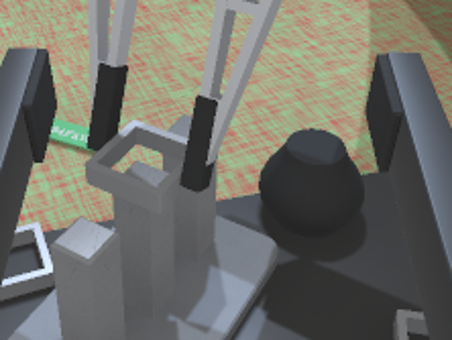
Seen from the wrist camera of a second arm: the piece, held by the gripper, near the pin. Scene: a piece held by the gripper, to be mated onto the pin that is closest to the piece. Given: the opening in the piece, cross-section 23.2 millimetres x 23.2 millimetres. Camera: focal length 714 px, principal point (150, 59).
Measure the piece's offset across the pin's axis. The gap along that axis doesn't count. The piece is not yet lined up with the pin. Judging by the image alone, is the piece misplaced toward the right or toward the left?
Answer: Toward the right

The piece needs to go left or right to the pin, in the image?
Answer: Left

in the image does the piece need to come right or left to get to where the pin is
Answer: left

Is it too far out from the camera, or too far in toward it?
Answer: Too far out from the camera, 1.7 mm.

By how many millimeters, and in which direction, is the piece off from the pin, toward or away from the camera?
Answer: 1.7 mm away from the camera

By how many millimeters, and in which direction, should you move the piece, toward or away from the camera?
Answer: 1.7 mm toward the camera
